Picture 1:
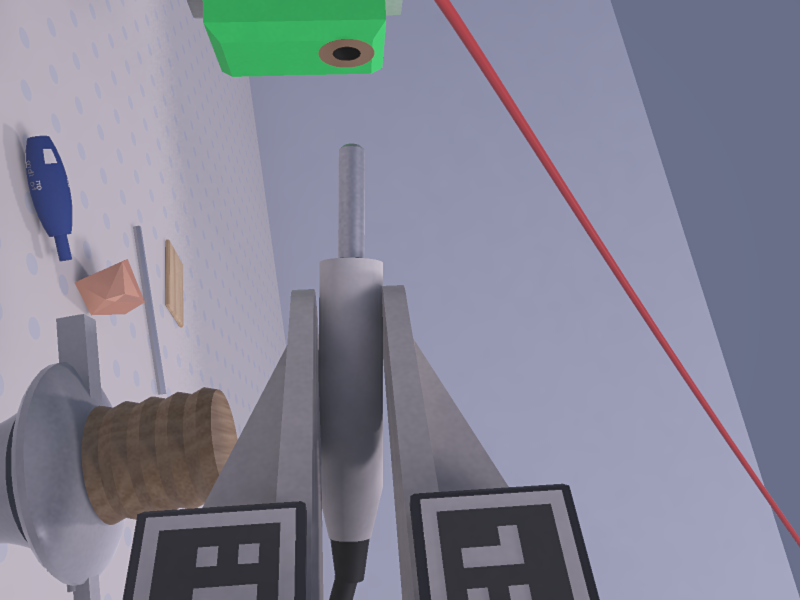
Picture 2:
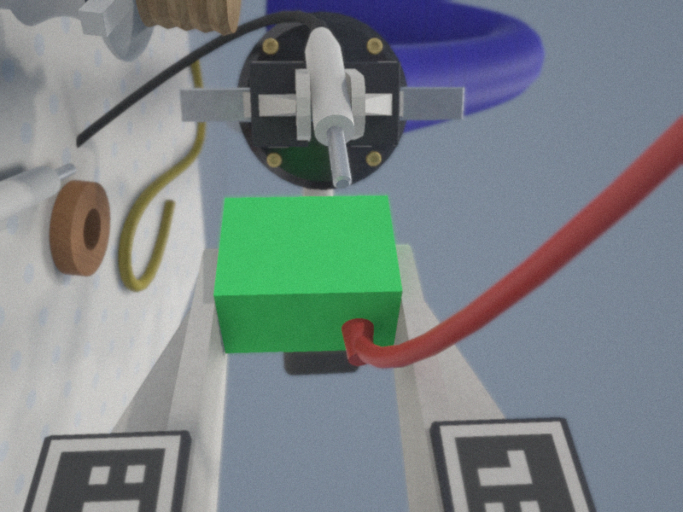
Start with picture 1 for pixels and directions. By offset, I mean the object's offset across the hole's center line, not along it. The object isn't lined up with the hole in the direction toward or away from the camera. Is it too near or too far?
Too near
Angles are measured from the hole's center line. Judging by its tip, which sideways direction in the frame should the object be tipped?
Left
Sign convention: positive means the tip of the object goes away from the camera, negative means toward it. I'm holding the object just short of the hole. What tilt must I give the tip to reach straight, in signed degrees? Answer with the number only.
3
